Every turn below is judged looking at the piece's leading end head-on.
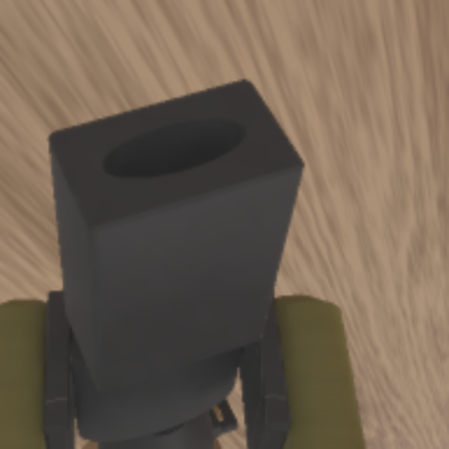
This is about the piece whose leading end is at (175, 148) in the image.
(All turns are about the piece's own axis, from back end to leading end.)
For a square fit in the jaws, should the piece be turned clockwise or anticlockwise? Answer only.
clockwise
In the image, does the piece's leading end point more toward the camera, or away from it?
toward
